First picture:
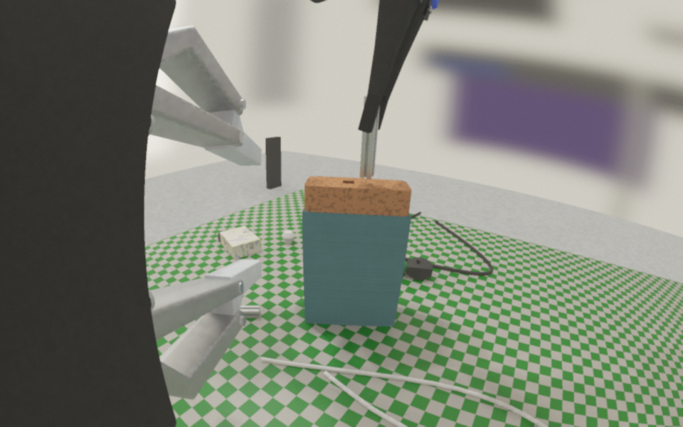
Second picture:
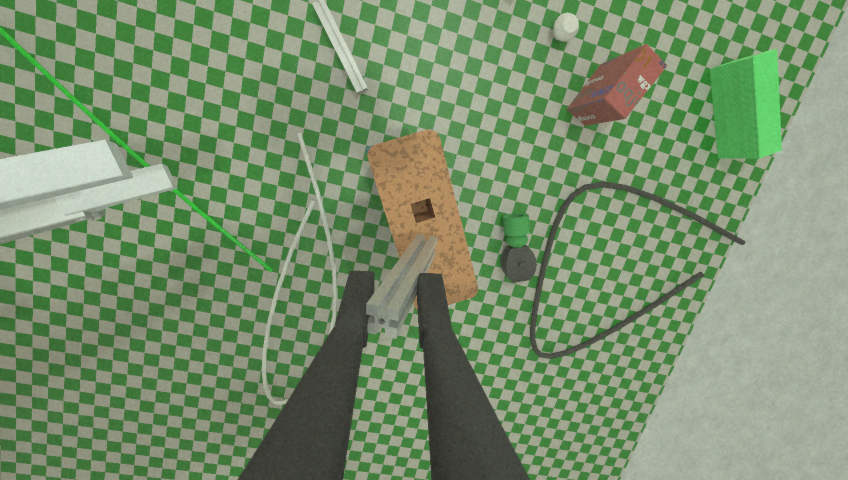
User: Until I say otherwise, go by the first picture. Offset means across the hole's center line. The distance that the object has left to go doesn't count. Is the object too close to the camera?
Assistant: Yes.

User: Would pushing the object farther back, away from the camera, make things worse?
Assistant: No

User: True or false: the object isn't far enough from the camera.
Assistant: True

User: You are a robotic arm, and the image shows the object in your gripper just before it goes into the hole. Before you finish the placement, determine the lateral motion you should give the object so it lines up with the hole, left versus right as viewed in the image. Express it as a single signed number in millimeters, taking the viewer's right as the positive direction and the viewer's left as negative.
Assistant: -16.0 mm

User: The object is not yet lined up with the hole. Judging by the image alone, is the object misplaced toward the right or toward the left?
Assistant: Toward the right

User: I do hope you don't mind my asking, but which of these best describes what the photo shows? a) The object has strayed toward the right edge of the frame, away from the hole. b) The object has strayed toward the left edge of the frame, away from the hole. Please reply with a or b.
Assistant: a

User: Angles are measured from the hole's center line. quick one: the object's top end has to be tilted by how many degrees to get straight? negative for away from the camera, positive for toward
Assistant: -17.2°

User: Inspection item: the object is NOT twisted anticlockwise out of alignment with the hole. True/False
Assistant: True

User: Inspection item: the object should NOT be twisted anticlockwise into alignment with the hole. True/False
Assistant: False
